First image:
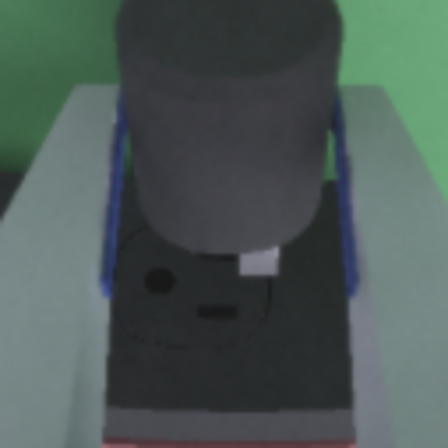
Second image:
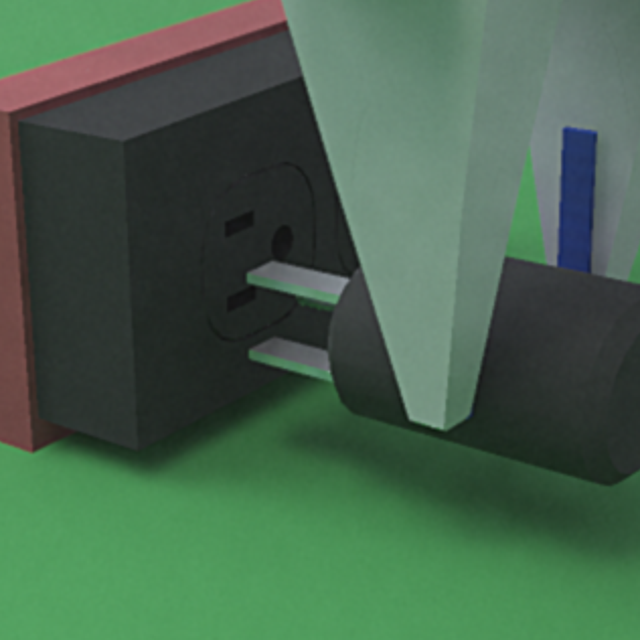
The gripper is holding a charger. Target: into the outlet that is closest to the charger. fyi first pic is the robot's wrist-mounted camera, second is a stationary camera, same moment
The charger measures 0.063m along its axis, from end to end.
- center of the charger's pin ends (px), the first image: [229, 243]
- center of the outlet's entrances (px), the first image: [191, 282]
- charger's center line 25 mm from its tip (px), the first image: [229, 171]
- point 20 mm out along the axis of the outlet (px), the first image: [187, 233]
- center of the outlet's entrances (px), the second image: [260, 252]
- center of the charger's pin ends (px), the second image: [279, 299]
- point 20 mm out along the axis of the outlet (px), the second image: [363, 275]
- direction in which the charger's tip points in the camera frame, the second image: [-0.71, -0.23, 0.67]
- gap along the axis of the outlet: 9 mm
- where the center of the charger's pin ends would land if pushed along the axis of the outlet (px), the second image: [233, 288]
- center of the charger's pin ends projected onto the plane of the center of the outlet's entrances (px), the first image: [229, 264]

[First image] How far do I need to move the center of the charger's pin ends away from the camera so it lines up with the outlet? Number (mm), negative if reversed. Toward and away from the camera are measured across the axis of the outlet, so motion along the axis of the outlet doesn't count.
-4

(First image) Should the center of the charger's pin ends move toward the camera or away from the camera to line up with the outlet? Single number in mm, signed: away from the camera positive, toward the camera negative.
-4
